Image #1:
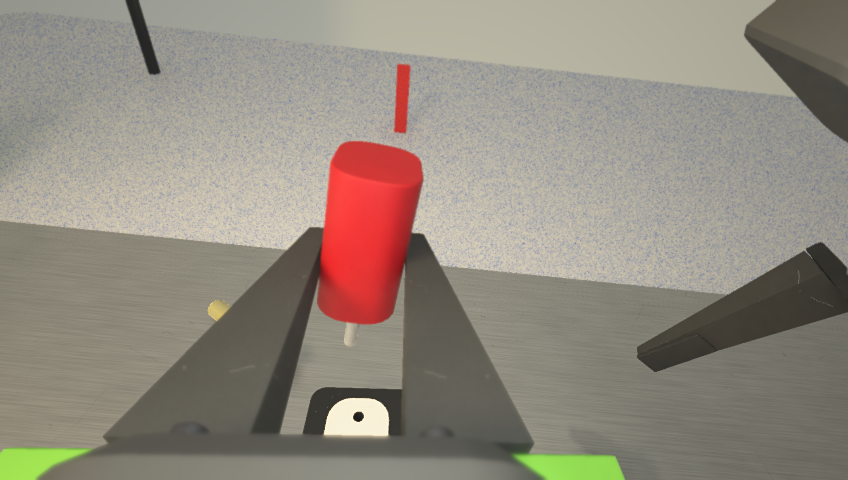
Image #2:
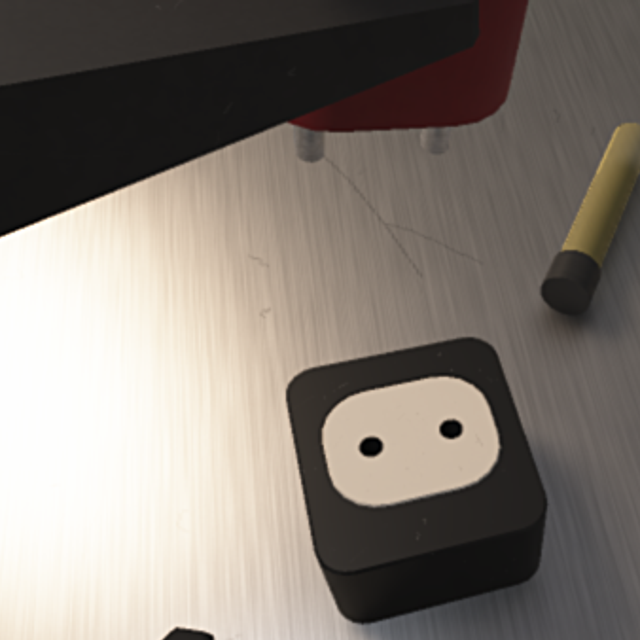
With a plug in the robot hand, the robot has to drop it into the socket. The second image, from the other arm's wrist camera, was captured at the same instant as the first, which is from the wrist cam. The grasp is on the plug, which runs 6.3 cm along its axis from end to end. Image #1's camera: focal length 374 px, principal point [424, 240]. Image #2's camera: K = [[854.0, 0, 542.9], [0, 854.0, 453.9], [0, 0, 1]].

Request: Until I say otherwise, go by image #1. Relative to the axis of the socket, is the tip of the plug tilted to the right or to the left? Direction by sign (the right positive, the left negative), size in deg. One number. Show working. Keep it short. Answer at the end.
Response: Tip at [353, 324]
50 mm back along its center line: [372, 201]
If it were straight, that would be at [349, 209]
The difference has a component of 23.8 px to the right
At about 3.39 px/mm, that's 23.8 / 3.39 = 7.0 mm
Its top leans asin(7.0 / 50) = 8° that way, so its tip points to the left
So: -8

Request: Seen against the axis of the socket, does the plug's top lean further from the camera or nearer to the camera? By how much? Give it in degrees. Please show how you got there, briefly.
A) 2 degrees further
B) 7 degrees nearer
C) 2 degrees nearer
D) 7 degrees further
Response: If it were straight, the plug would be seen about 41° from end-on
It's seen about 48° from end-on
Its top leans 48 - 41 = 7° further from the camera, so its tip points nearer to the camera
So: D

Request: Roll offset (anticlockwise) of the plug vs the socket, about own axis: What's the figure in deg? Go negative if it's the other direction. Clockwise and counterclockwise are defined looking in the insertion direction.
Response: 0
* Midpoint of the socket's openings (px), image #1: [356, 435]
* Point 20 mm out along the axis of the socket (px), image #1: [355, 414]
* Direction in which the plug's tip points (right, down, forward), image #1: [-0.21, 0.86, 0.47]
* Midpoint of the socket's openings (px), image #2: [411, 437]
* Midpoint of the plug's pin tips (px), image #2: [373, 149]
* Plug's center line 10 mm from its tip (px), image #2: [376, 97]
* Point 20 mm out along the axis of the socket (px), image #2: [404, 388]
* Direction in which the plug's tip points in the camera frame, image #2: [-0.21, 0.43, 0.88]
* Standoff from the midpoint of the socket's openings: 82.2 mm
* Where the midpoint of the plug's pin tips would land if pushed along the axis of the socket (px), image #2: [414, 437]
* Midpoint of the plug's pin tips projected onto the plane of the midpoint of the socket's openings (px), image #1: [356, 433]
